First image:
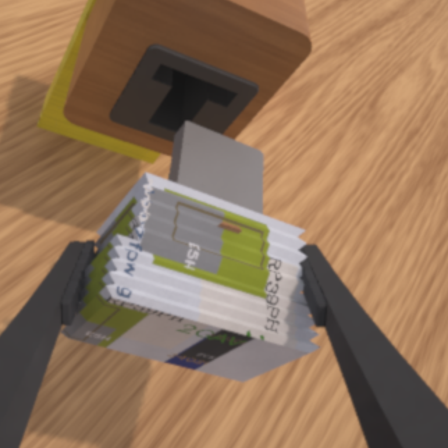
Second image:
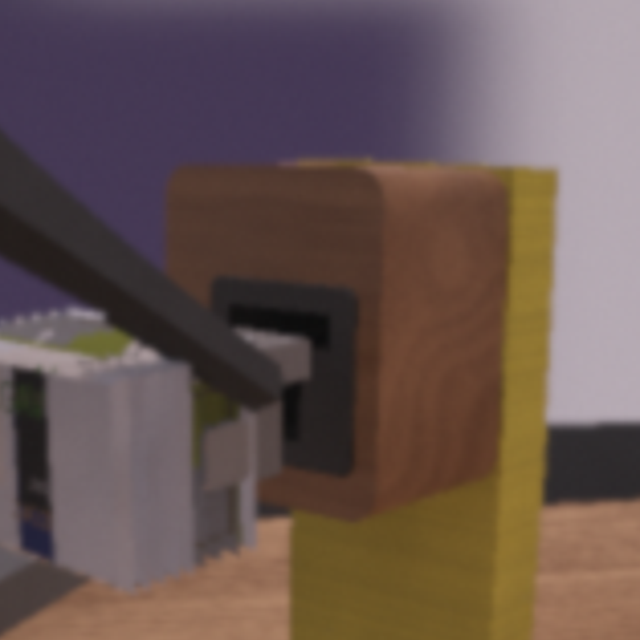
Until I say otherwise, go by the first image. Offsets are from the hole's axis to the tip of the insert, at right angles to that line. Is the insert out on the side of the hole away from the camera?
Yes

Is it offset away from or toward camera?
Away

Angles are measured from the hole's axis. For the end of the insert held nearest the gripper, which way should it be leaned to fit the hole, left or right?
right

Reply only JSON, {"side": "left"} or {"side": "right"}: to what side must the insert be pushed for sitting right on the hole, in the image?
{"side": "left"}
